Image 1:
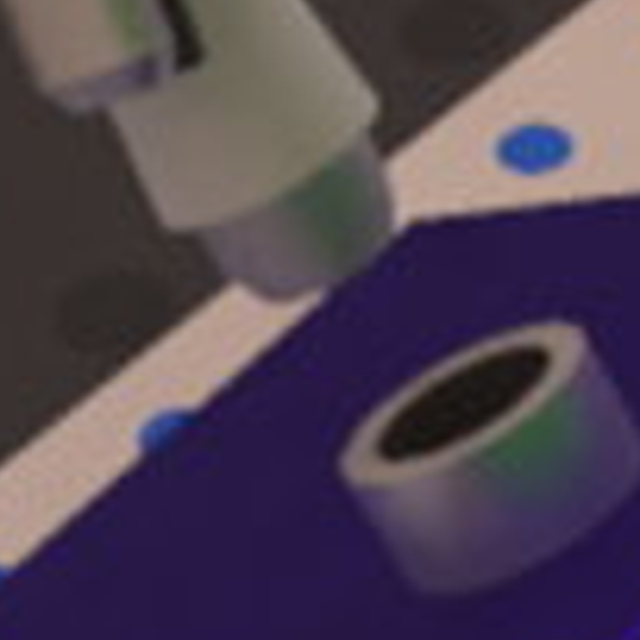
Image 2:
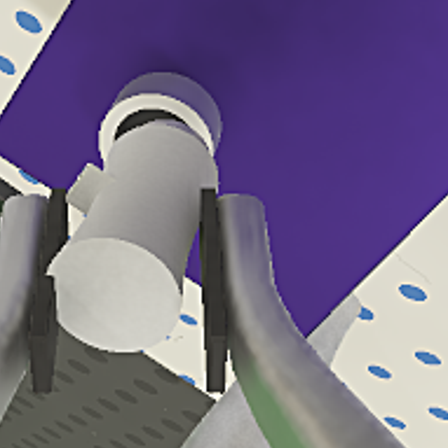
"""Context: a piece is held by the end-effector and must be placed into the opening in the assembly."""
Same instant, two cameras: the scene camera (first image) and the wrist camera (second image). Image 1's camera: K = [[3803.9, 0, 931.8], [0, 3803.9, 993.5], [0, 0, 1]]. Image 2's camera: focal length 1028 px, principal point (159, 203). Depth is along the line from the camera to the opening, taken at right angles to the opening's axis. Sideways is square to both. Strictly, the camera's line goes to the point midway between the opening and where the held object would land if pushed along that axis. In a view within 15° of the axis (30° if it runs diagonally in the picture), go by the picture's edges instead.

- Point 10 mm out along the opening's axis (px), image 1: (382, 269)
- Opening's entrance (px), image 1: (462, 403)
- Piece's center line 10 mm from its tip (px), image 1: (248, 125)
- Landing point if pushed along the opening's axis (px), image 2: (184, 119)
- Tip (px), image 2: (171, 151)
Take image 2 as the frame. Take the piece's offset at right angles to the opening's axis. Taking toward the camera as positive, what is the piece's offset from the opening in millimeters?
6.2 mm
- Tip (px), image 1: (329, 263)
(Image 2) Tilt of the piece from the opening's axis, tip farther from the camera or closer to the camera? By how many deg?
0.3° closer
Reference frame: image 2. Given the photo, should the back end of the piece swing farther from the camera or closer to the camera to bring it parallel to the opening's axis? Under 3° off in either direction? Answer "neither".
neither
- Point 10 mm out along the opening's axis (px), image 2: (141, 178)
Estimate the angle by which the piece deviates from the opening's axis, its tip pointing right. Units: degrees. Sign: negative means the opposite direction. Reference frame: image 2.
-0.4
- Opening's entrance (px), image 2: (155, 147)
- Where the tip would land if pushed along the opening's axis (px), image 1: (411, 397)
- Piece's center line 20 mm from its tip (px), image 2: (141, 226)
